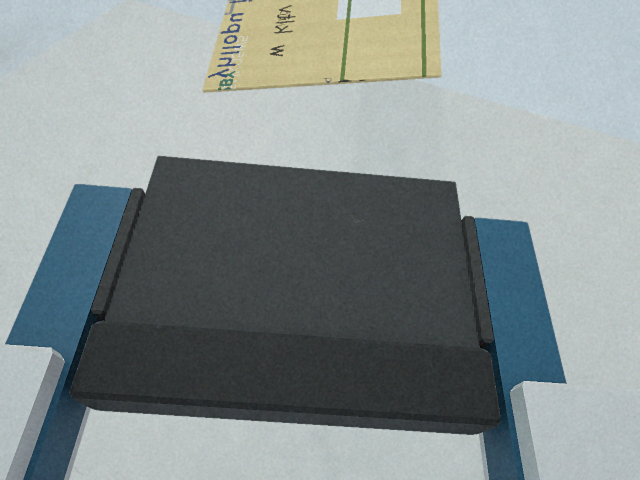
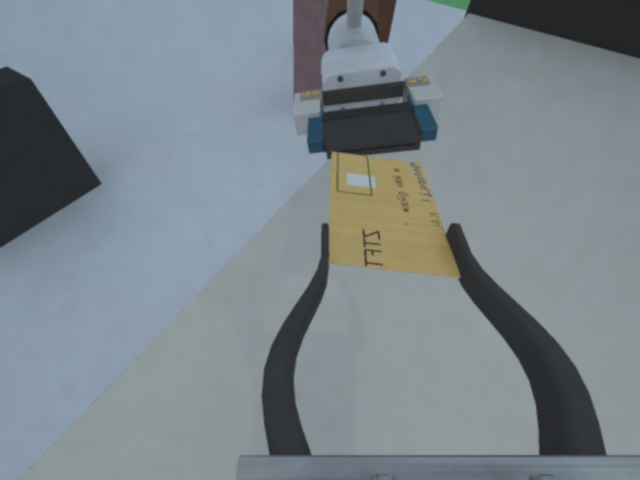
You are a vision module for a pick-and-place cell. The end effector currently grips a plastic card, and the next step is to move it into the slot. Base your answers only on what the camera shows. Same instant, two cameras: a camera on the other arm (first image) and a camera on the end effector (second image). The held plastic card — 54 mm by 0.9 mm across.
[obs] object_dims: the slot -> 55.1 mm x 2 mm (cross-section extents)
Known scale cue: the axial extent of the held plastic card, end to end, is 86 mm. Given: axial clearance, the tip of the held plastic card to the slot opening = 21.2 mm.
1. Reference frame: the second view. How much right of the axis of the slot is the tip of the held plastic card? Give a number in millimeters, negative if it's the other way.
1.3

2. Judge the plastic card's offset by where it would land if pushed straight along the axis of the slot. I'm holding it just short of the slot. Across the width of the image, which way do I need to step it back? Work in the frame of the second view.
To the left.

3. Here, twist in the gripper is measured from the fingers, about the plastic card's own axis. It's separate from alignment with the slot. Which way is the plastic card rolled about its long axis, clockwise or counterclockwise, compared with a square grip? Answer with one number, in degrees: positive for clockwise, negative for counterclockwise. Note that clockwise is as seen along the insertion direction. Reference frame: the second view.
7

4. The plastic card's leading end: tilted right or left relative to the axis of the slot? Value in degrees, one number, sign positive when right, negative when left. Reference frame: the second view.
1

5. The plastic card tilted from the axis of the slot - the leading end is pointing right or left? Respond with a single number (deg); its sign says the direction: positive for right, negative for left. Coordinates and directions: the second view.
1

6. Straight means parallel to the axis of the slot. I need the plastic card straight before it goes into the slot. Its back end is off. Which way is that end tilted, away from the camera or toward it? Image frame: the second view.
Toward the camera.

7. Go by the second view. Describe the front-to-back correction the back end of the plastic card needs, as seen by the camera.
Leaning away from the camera

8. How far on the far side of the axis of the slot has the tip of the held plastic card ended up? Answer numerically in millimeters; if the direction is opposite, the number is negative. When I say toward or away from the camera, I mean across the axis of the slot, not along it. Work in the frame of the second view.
-7.8

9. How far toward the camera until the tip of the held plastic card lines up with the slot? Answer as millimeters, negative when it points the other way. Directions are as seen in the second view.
-7.8

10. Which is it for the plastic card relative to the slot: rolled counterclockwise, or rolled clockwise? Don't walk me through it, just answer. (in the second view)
Clockwise

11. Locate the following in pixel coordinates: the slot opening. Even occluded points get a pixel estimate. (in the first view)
(307, 181)

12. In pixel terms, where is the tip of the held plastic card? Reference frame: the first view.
(315, 84)

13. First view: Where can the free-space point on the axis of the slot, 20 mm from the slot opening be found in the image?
(313, 115)

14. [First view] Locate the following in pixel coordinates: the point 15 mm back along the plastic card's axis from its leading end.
(321, 38)

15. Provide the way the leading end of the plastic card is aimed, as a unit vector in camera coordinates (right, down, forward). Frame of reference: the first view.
[-0.09, 0.89, -0.45]

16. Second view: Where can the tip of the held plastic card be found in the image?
(376, 158)

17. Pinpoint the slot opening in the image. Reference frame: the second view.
(372, 149)

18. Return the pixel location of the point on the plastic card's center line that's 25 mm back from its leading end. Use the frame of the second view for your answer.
(380, 182)

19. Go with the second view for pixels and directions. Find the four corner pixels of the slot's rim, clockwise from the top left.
(331, 152), (415, 143), (414, 146), (331, 154)

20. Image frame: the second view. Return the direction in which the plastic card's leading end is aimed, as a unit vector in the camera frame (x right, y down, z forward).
[0.05, -0.71, 0.70]

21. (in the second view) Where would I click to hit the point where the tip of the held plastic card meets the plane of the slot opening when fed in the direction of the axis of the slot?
(372, 138)

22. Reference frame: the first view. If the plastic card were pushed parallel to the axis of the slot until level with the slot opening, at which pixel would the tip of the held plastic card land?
(309, 156)
